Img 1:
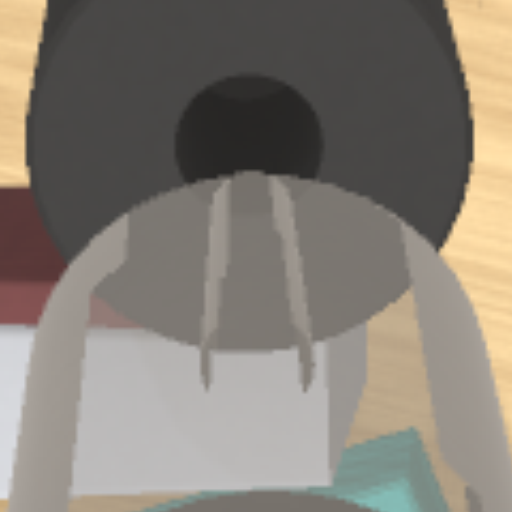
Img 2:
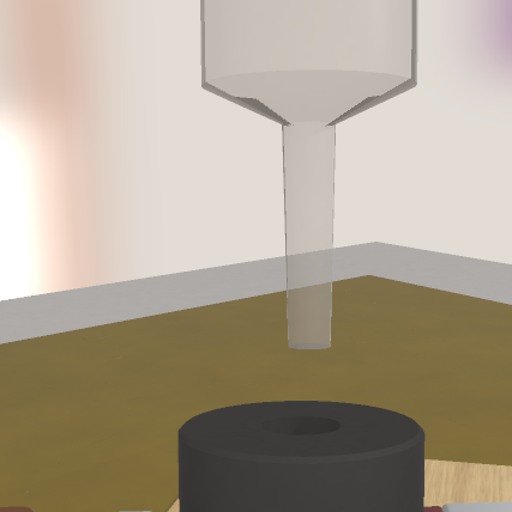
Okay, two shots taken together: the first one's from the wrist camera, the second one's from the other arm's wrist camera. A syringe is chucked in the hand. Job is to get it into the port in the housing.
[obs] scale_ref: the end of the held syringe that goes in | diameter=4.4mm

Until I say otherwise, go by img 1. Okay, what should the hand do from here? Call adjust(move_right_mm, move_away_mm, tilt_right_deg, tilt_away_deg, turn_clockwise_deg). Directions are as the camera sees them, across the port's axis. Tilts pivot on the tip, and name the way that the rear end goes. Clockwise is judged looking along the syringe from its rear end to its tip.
adjust(0.0, -0.7, 0, 0, 0)
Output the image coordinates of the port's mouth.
(248, 145)
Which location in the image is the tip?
(251, 208)
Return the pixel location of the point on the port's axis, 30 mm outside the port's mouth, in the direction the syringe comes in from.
(258, 397)
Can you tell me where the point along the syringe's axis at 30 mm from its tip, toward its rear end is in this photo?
(262, 490)
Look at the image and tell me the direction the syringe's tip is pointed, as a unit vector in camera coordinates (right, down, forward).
[0.03, -0.29, 0.96]
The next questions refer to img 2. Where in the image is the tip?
(309, 346)
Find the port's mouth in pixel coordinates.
(300, 425)
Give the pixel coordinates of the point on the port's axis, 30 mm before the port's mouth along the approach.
(299, 60)
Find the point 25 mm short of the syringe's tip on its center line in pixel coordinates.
(308, 39)
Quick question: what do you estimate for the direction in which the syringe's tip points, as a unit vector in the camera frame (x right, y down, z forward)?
[0.01, 1.00, 0.10]
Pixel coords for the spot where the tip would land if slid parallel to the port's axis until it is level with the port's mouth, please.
(309, 425)
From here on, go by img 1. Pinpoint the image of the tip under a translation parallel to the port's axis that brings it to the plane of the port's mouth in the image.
(249, 161)
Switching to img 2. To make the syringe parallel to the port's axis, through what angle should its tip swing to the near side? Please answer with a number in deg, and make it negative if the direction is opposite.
0.0
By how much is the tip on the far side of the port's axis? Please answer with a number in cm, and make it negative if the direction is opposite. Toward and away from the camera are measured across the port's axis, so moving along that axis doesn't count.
0.00
